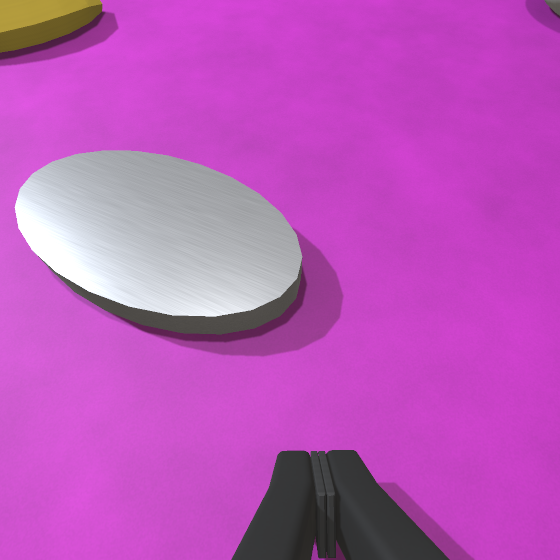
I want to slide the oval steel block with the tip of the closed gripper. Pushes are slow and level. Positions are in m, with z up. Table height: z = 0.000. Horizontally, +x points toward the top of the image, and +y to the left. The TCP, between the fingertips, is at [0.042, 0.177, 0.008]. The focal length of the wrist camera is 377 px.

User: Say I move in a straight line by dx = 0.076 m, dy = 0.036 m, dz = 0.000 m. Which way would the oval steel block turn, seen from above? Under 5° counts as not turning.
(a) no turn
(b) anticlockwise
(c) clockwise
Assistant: b

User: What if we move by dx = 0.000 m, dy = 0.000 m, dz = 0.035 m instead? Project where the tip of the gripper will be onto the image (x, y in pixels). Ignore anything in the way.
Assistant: [330, 461]

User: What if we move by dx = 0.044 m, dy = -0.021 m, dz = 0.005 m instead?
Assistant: [373, 333]

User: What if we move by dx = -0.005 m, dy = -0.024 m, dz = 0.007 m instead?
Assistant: [409, 494]

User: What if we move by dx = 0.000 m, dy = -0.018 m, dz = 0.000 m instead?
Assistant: [377, 477]
